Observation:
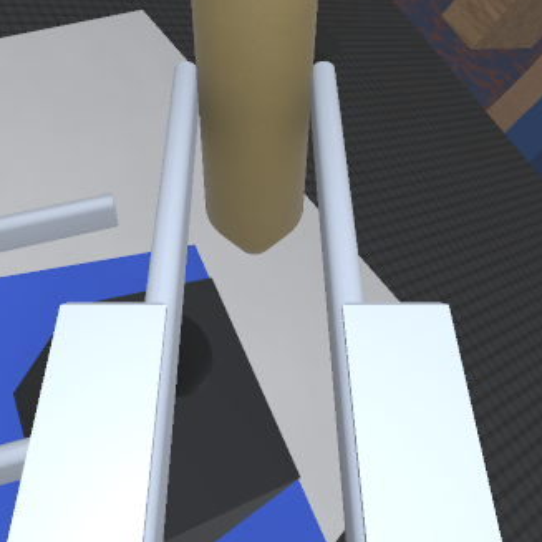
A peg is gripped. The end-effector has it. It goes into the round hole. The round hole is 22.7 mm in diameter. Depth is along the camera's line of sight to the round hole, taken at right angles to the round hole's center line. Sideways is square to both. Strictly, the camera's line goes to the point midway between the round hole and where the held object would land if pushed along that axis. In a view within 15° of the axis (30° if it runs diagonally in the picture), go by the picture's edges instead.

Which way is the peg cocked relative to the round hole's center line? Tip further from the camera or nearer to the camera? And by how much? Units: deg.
18° further
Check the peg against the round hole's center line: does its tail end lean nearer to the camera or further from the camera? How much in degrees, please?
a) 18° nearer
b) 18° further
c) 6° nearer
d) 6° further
a
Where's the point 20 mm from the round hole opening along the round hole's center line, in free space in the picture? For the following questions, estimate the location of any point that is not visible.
(207, 312)
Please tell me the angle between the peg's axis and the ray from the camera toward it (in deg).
35
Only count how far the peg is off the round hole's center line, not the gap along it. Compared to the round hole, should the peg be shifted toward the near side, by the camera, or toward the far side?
Toward the near side, 10.2 mm.
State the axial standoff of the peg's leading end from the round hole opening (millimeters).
38.5
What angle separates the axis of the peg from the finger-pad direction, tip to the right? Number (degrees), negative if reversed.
0
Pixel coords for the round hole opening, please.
(172, 351)
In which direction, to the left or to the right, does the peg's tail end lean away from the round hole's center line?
left
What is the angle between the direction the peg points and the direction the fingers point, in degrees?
90
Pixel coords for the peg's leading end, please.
(254, 238)
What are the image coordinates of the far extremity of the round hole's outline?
(196, 323)
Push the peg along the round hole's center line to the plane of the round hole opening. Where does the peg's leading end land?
(186, 318)
